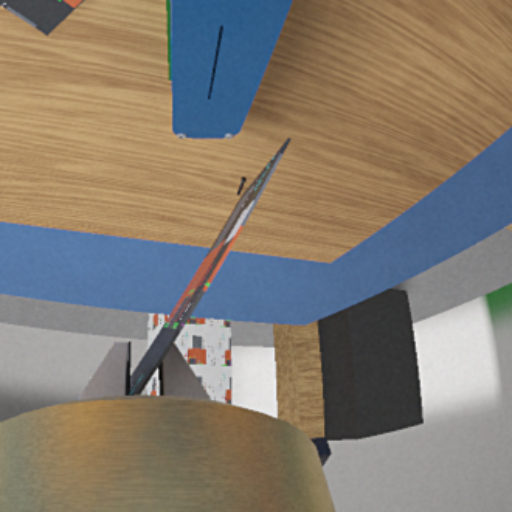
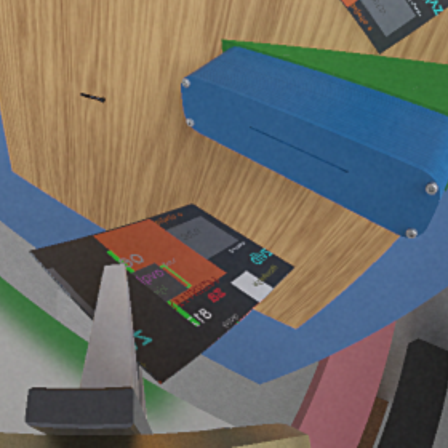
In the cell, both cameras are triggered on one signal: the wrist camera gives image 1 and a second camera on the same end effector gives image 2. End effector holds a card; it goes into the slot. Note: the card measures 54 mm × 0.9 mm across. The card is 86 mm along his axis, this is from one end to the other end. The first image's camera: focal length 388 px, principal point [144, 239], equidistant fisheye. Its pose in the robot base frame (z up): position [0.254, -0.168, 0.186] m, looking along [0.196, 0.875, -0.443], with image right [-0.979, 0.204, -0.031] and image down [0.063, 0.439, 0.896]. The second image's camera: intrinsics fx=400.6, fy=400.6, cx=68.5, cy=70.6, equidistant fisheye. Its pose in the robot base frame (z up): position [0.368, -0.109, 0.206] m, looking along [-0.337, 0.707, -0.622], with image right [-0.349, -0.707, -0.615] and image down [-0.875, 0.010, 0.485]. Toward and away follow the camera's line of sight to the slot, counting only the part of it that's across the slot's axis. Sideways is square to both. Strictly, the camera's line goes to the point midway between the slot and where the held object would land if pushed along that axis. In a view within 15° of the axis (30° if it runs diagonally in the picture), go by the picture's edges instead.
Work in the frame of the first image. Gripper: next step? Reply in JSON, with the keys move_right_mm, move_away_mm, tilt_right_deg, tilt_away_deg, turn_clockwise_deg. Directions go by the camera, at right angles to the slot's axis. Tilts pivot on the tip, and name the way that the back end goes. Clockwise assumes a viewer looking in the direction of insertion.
{"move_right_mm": -14.9, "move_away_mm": 0.4, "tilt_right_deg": 29, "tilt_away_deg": 14, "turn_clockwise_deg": -4}
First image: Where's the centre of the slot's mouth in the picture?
[214, 67]
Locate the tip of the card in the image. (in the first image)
[262, 171]
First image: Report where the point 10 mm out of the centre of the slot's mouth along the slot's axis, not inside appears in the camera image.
[216, 89]
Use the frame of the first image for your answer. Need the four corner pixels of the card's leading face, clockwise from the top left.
[287, 138], [289, 140], [244, 195], [242, 194]
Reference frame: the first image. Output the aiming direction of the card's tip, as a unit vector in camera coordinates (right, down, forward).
[0.54, -0.82, 0.19]
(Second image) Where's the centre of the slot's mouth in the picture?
[296, 148]
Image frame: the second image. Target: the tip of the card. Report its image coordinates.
[241, 234]
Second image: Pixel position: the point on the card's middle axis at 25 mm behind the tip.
[211, 252]
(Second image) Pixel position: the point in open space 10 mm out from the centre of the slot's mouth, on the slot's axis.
[285, 160]
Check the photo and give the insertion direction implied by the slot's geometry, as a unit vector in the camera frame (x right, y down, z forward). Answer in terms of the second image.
[0.83, -0.42, 0.38]
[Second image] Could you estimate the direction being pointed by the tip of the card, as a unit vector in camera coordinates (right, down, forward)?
[0.76, 0.06, 0.64]
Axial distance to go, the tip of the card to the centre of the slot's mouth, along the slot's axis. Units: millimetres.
44 mm
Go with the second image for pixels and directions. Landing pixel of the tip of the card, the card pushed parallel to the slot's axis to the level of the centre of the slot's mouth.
[299, 174]
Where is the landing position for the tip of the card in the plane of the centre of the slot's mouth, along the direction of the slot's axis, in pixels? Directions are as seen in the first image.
[252, 64]
